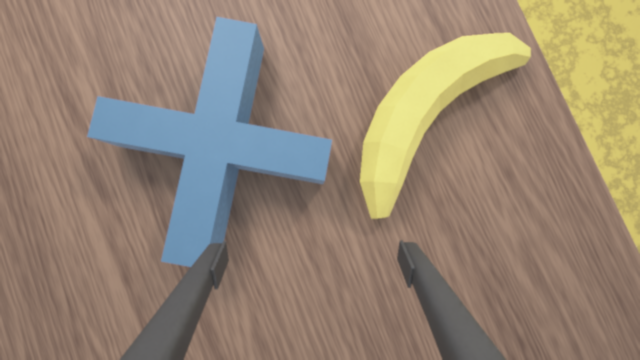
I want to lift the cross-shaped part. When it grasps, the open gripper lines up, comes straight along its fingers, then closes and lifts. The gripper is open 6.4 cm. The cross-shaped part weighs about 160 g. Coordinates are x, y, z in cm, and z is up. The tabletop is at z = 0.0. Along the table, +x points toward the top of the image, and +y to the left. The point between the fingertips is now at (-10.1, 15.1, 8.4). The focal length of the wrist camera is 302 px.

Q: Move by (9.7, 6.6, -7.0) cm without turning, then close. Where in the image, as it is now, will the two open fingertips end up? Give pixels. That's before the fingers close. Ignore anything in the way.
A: (158, 77) and (260, 78)

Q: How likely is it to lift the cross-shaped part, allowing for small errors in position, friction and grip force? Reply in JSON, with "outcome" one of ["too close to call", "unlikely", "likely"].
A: {"outcome": "likely"}

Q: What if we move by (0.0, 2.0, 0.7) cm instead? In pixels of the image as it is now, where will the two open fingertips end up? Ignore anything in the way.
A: (164, 252) and (346, 251)

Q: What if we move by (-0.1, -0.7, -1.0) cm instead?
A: (251, 250) and (407, 249)

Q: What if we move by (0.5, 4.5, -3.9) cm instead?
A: (159, 228) and (287, 228)

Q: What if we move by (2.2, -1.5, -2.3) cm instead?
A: (276, 194) and (415, 194)

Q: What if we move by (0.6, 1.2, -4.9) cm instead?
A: (231, 226) and (351, 226)

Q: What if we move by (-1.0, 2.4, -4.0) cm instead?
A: (201, 259) and (328, 258)
